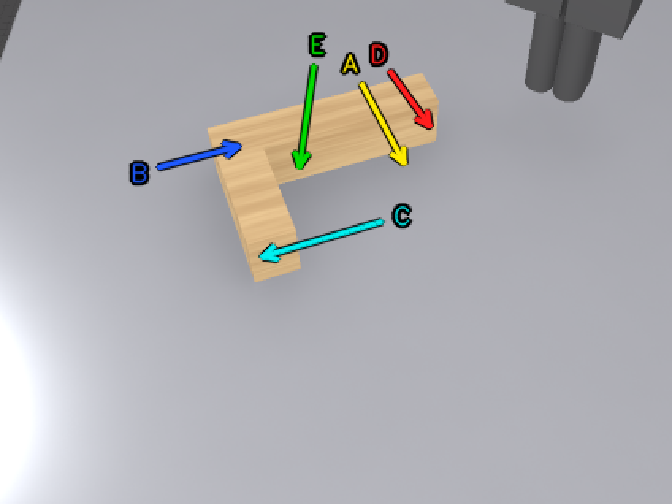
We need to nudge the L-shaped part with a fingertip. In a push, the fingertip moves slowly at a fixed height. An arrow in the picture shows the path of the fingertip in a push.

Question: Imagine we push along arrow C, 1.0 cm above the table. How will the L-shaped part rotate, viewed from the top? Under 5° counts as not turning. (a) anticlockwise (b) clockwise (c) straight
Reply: b

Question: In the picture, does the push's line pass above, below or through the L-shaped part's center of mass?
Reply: Below it

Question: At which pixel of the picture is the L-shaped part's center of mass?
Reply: (305, 158)

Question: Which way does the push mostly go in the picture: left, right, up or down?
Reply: left
